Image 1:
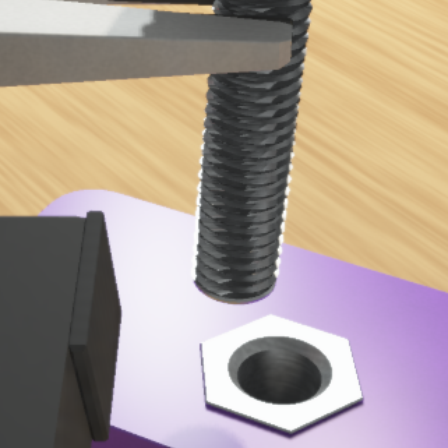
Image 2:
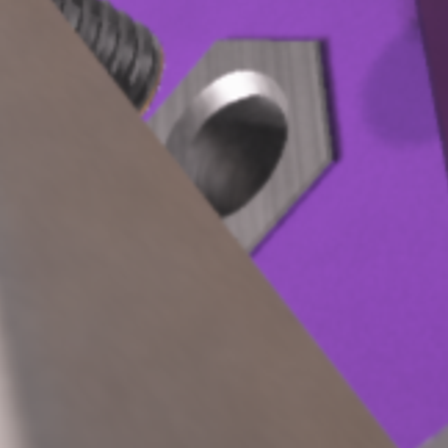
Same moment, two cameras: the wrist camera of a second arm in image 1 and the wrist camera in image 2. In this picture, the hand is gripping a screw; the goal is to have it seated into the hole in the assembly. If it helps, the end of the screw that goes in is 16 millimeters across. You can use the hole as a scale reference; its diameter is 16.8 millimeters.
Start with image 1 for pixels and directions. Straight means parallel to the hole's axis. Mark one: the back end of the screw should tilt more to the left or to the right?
left

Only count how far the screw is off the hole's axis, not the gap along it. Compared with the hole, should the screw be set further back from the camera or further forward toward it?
Further back

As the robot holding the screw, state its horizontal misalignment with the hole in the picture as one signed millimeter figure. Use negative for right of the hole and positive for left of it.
+10 mm
